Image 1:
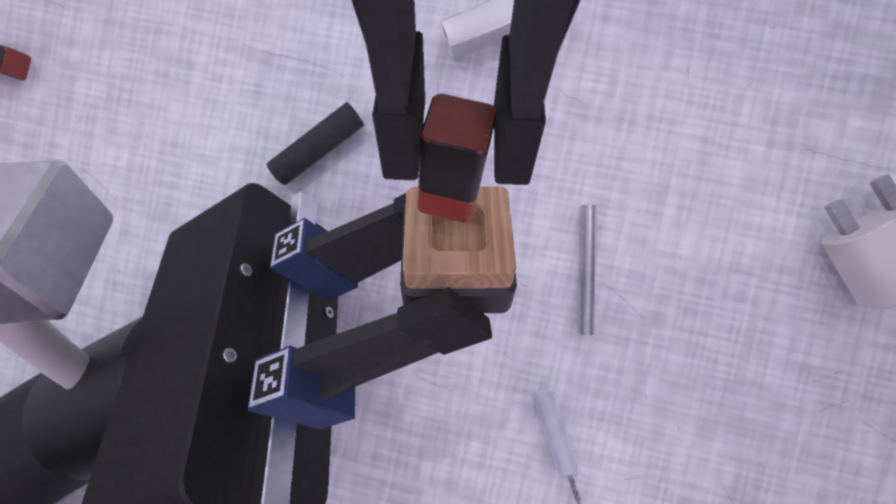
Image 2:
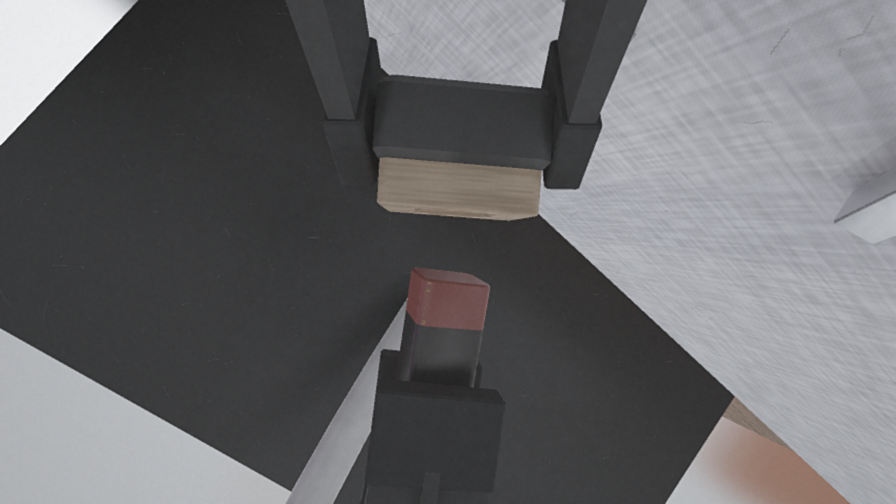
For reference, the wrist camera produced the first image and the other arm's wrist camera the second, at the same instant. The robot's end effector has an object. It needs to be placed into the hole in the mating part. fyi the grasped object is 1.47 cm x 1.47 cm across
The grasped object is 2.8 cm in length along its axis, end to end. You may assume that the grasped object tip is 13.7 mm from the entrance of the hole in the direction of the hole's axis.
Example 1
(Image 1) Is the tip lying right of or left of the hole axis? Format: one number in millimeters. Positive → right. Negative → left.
-2.9

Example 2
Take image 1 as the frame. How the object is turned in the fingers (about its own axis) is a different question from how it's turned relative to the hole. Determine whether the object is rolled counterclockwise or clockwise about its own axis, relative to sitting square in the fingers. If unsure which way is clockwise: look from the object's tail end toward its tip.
clockwise

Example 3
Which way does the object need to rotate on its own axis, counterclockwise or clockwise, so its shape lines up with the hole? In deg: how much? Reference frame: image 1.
counterclockwise, 13°

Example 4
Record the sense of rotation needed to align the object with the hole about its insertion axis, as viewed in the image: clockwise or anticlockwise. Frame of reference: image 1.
anticlockwise

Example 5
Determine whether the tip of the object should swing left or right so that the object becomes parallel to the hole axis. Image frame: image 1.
right

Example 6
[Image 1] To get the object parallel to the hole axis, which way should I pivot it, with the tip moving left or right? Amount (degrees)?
right, 4°

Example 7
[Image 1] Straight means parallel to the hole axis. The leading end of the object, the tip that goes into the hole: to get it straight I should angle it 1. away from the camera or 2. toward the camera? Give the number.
2

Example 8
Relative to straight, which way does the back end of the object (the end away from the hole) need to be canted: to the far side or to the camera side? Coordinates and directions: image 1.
Far side
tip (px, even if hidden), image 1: (449, 196)
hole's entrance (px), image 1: (458, 226)
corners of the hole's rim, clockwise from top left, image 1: (431, 205), (484, 205), (487, 249), (431, 249)
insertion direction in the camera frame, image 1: [-0.01, 0.54, 0.84]
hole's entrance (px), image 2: (453, 213)
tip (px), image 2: (449, 275)
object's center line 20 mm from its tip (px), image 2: (435, 364)
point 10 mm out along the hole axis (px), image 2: (450, 258)
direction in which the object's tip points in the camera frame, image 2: [0.16, -0.98, -0.10]
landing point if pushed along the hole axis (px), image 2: (454, 212)
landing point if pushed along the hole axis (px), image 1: (448, 226)
